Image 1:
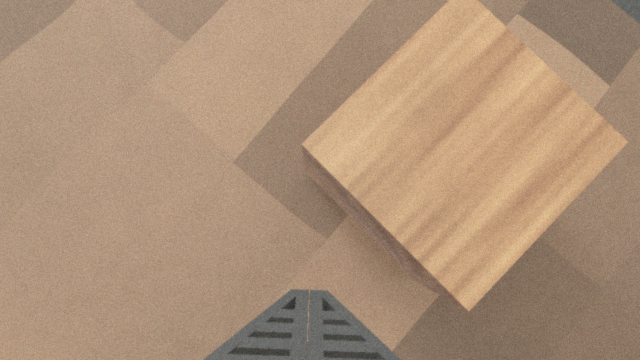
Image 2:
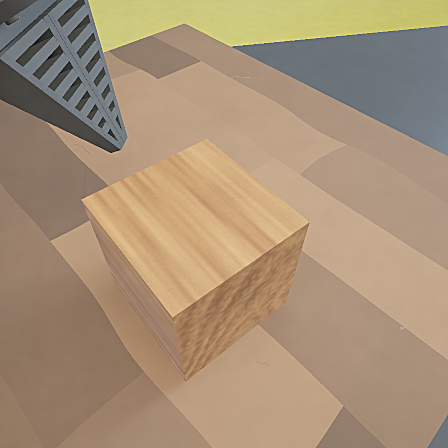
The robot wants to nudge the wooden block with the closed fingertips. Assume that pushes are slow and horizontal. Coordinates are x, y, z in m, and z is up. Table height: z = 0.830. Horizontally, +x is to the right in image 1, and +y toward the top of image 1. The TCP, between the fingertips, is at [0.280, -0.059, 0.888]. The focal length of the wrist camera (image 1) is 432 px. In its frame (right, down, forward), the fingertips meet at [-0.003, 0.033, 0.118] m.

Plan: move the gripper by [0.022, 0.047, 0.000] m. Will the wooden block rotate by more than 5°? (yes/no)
yes

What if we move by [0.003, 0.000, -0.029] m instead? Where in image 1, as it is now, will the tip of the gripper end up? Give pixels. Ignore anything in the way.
[318, 284]

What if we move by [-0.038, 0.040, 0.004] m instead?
[169, 150]

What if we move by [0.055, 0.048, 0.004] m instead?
[505, 123]

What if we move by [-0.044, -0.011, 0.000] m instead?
[143, 341]
